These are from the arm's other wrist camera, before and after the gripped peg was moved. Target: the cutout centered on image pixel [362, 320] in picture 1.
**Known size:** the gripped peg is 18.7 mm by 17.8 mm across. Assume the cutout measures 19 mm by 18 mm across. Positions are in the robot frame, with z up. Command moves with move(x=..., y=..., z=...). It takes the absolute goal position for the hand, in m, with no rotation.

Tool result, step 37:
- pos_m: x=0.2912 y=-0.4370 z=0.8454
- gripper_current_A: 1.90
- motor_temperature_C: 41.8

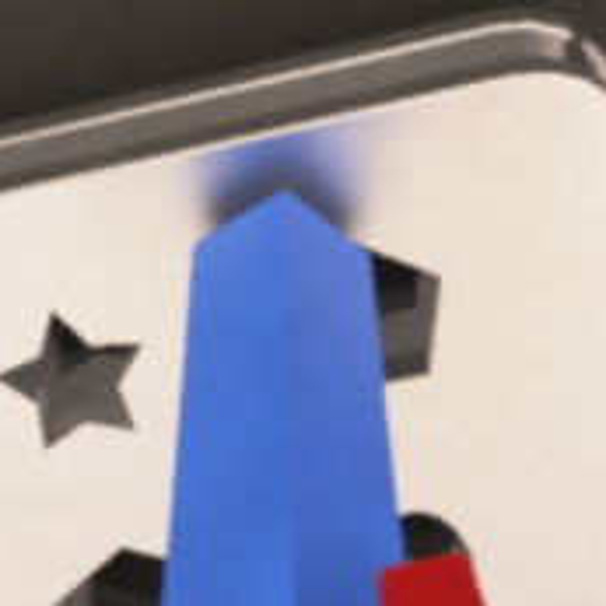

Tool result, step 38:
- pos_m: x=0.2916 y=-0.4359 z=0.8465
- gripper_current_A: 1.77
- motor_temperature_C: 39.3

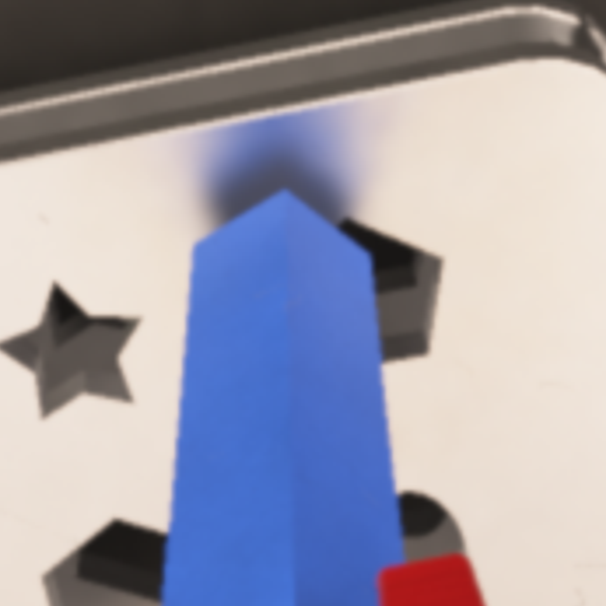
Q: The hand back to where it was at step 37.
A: move(x=0.2912, y=-0.4370, z=0.8454)
